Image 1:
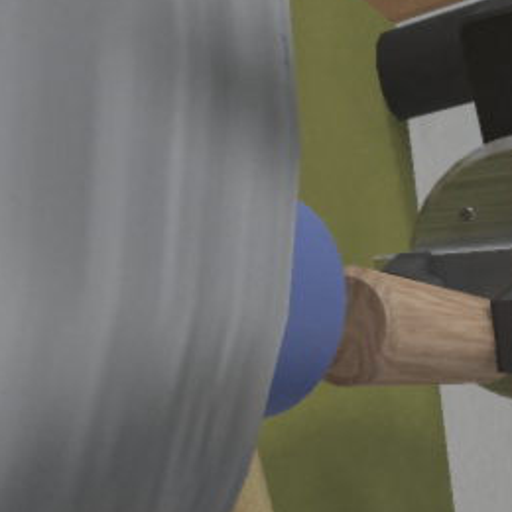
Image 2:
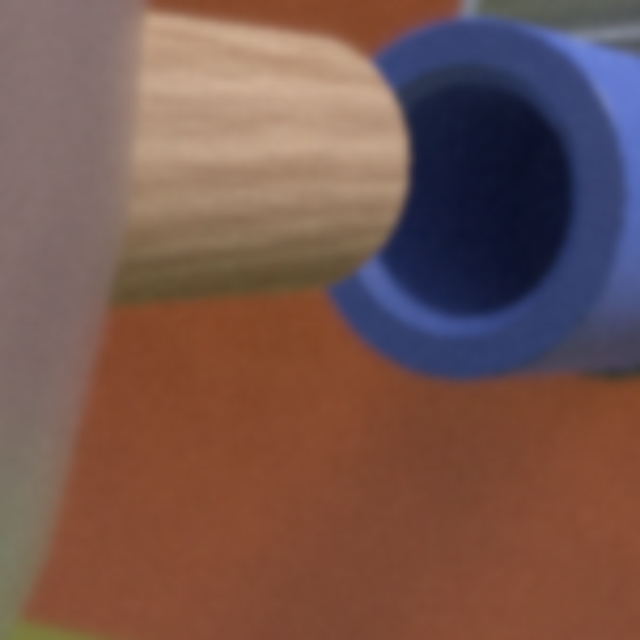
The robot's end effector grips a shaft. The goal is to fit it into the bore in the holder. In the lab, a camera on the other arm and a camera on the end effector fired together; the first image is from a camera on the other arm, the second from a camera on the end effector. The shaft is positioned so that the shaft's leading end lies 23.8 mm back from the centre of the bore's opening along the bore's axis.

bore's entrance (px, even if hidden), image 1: [249, 305]
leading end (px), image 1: [341, 326]
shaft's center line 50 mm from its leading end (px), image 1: [445, 337]
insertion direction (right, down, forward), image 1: [-0.54, 0.02, -0.84]
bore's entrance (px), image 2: [457, 200]
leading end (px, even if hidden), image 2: [309, 164]
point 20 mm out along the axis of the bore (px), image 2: [350, 190]
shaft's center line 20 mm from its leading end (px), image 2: [172, 161]
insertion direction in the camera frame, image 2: [0.59, -0.04, 0.81]
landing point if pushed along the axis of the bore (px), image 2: [439, 180]
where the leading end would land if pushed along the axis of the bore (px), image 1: [260, 317]

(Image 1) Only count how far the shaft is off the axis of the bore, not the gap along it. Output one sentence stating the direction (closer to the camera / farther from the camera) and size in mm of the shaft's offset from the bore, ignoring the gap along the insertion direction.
The shaft is 2.3 mm closer to the camera.

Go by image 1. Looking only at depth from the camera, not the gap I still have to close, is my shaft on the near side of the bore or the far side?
It's on the near side.

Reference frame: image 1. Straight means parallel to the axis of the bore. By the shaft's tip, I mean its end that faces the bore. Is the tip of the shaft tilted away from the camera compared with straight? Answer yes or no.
no

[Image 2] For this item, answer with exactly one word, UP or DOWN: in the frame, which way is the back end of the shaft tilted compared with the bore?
DOWN
